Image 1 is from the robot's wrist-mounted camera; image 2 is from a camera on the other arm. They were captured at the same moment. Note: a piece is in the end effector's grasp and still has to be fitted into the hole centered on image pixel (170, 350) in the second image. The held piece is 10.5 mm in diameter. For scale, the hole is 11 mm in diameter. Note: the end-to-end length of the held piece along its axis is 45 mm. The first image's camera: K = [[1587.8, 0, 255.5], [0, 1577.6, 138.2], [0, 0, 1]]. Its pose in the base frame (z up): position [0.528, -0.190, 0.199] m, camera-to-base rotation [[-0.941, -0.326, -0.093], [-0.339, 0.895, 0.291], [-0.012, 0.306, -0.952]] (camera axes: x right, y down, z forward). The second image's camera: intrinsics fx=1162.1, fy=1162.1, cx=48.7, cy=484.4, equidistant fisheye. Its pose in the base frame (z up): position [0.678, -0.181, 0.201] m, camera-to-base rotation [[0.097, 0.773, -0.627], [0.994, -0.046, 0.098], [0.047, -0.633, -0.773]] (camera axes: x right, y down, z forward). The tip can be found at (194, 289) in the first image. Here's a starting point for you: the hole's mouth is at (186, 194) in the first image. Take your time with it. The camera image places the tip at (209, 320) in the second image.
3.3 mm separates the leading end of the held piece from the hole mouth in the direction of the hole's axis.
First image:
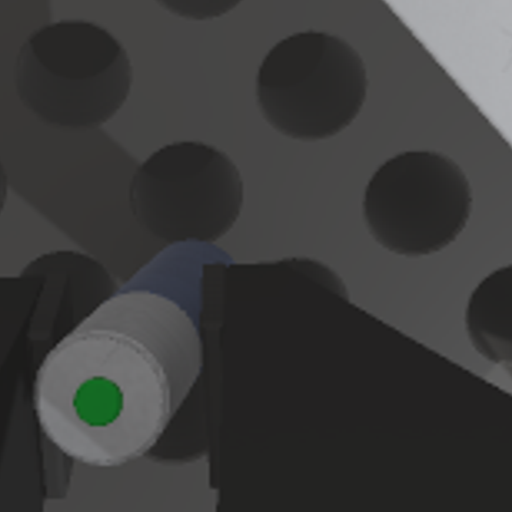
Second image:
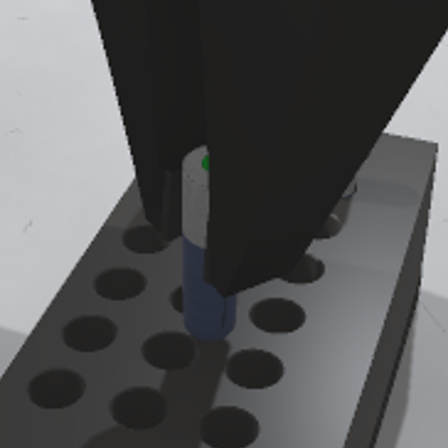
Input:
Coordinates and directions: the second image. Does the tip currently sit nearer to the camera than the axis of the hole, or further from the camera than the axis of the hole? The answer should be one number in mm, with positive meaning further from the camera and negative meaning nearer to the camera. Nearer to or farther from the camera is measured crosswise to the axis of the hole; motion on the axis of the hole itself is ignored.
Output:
5

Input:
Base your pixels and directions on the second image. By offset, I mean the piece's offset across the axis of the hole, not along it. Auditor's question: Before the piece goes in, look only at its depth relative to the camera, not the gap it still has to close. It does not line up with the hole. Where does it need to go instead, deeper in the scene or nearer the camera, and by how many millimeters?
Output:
Nearer the camera, 5 mm

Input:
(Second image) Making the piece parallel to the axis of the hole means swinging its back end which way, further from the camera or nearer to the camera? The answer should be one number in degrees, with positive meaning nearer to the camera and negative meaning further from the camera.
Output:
-14

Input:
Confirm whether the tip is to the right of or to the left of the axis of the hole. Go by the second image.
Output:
Right

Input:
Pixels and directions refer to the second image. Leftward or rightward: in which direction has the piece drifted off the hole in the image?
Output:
Rightward

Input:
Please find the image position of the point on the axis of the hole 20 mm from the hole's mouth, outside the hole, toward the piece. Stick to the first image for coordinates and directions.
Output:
(199, 247)

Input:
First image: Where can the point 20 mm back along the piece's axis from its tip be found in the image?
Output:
(158, 331)

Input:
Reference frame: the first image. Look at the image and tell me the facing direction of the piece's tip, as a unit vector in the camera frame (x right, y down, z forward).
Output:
[0.12, -0.10, 0.99]

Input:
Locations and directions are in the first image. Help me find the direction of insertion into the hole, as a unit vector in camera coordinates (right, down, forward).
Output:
[-0.10, -0.21, 0.97]

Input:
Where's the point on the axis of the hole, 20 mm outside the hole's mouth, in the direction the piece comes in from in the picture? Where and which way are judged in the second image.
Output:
(167, 268)

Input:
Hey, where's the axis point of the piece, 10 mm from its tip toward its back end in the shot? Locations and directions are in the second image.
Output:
(210, 289)

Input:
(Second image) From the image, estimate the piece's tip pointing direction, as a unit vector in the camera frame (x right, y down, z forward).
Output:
[0.10, 0.47, 0.88]

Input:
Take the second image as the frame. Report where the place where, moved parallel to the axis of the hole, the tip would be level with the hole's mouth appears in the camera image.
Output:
(209, 333)

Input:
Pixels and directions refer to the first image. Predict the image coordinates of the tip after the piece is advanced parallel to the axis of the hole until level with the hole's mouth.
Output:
(192, 279)
